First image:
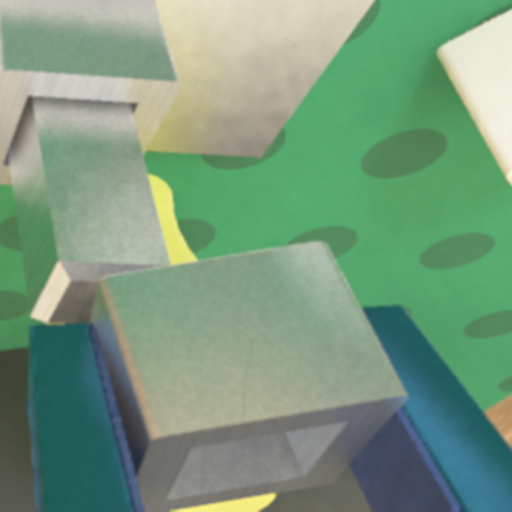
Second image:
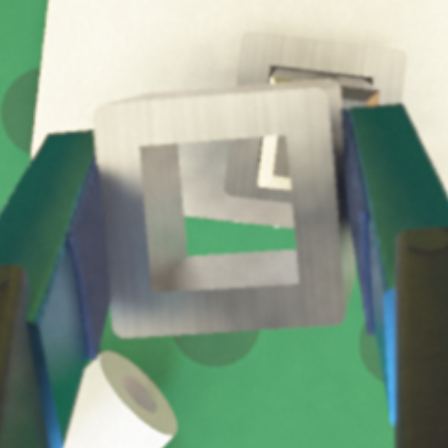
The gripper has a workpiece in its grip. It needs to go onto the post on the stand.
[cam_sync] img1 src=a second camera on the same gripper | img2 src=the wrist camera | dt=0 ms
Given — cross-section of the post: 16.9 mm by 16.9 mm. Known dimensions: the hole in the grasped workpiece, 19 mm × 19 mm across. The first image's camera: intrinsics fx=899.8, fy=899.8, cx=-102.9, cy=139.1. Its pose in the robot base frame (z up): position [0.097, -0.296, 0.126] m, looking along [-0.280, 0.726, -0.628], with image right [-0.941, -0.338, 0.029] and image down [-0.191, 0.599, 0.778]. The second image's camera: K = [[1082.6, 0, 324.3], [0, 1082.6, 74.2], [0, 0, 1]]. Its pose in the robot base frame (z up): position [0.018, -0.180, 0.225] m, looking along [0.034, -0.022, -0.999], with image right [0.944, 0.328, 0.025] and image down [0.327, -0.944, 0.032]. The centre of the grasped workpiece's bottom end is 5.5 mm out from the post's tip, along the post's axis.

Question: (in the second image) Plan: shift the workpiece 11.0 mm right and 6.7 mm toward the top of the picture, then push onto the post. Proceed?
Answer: No. Tilt the workpiece's tail end 6° right, pivoting on its leading end. Turn it 12° clockwise, as seen from its tail end. Then make that move, and slide it straight on.
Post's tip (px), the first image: (100, 303)
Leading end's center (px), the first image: (192, 313)
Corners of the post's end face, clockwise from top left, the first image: (70, 280), (156, 284), (127, 325), (47, 322)
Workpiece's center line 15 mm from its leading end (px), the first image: (232, 415)
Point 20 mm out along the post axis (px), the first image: (125, 434)
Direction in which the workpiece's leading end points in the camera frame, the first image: [-0.14, -0.76, 0.63]
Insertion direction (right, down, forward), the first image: [-0.03, -0.78, 0.63]
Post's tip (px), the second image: (319, 139)
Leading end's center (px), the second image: (245, 188)
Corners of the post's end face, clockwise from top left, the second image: (282, 92), (366, 102), (356, 186), (272, 176)
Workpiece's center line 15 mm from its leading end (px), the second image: (227, 205)
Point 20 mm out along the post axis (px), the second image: (322, 153)
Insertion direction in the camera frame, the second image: [-0.02, -0.03, 1.00]
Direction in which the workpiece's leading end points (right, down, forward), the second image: [0.09, -0.05, 0.99]
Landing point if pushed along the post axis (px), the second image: (247, 183)
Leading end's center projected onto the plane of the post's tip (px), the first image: (183, 279)
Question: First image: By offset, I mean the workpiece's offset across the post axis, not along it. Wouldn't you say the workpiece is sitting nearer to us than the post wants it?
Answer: Yes
